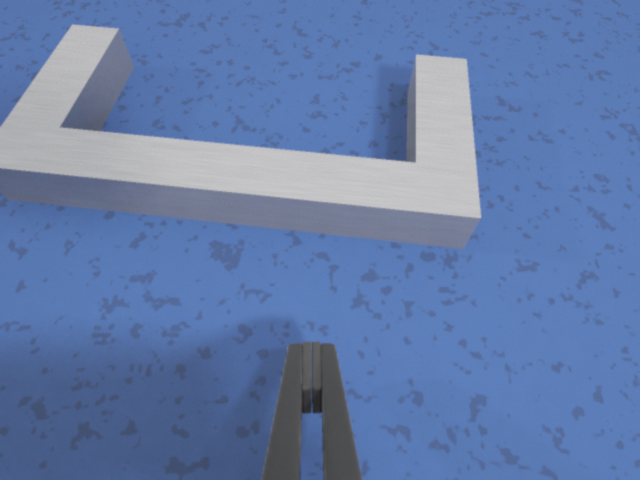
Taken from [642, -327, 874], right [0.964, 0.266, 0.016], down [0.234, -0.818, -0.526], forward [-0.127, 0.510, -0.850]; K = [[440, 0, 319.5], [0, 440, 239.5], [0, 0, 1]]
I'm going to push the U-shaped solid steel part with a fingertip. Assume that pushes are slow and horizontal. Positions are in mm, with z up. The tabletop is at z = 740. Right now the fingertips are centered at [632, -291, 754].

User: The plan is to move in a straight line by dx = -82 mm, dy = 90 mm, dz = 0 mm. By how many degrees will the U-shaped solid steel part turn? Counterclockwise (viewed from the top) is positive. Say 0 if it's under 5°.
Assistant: -16

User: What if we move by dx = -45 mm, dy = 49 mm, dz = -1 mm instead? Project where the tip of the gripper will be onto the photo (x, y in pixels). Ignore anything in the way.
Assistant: [225, 186]

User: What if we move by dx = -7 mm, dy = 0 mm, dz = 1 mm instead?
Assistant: [288, 344]
